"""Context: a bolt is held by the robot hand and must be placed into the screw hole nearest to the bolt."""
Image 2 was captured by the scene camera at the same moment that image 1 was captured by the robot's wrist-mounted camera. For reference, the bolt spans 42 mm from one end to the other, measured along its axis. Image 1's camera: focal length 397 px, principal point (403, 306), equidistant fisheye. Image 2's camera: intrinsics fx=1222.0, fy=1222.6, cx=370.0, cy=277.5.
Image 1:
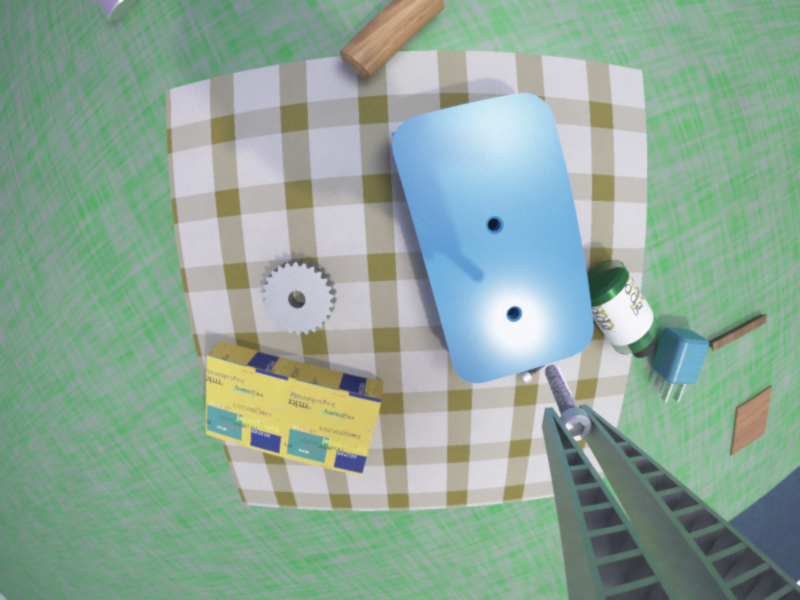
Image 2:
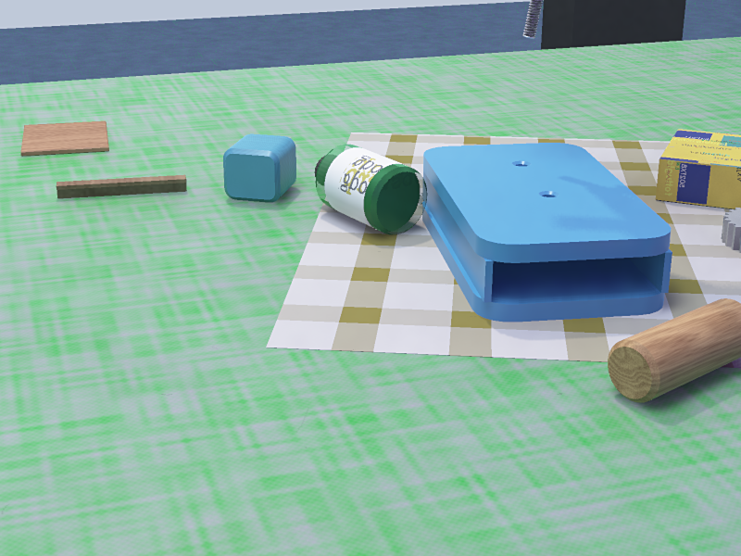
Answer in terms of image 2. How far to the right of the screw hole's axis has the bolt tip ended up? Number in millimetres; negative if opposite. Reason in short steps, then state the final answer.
Tip at (529, 36), screw hole at (521, 163)
Gap along the axis ≈ 60.1 mm
Pushed straight in, it lands at (522, 161)
Its miss has a component of 0.8 px right
Scale that way ≈ 2.1 px/mm
Offset = 0.8 / 2.1 = 0.4 mm
Answer: 0.4
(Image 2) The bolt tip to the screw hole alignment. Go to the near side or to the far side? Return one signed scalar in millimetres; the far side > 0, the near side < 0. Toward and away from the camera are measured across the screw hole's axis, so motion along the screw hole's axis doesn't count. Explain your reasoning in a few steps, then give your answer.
Image 2: tip at (529, 36), screw hole at (521, 163)
Image 1: tip at (551, 370), screw hole at (514, 314)
Let g be the gap along the axis, d the offset away from image 2's camera, and s the offset to the right in image 2
s ≈ 0.4 mm
In image 2 it looks 58.5 mm out along the axis: 0.96 g + 0.28 d = 58.5
In image 1 it looks -2.3 mm across the axis (right is positive): -0.66 d - 0.75 s = -2.3
Solving: g = 60.1 mm, d = 3.0 mm
Answer: -3.0
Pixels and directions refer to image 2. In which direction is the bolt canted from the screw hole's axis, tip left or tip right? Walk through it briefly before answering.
Tip at (529, 36)
10 mm back along its center line: (533, 15)
If it were straight, that would be at (530, 14)
The difference has a component of 3.4 px right
At about 2.19 px/mm, that's 3.4 / 2.19 = 1.6 mm
Its tail end leans asin(1.6 / 10) = 9° that way, so its tip points left
Answer: left
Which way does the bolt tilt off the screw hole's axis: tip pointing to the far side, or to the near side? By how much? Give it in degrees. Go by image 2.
2° to the far side
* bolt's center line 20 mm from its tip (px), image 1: (562, 395)
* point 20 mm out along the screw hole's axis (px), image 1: (525, 327)
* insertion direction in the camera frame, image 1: [0.00, -0.30, 0.95]
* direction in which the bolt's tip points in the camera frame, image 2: [-0.15, 0.90, 0.41]
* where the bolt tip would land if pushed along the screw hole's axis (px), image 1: (513, 319)
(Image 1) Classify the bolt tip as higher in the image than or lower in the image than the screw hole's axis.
lower
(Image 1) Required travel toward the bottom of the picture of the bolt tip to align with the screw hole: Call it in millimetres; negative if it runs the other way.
-3.1
